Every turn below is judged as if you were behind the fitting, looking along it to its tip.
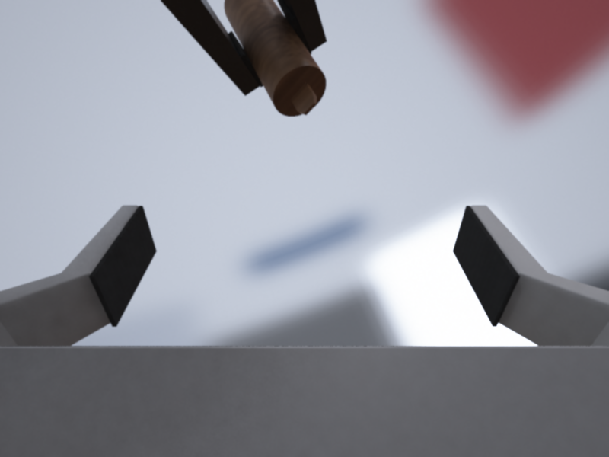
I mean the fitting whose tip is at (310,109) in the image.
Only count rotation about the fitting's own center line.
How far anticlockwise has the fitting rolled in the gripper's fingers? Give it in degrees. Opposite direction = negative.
-20
